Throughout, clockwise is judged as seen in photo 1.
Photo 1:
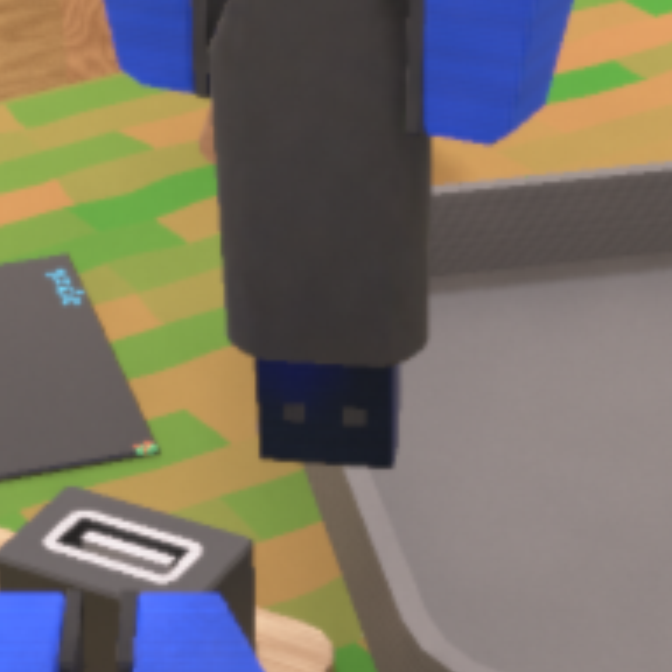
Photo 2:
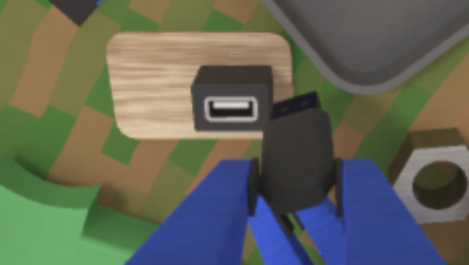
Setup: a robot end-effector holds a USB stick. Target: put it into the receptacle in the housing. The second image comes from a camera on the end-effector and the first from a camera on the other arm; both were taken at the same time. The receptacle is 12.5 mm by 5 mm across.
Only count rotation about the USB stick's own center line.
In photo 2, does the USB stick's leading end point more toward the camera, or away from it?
Away
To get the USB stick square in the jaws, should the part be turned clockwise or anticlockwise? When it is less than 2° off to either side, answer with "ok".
Clockwise
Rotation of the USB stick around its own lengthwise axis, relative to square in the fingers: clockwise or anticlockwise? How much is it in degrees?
18° anticlockwise
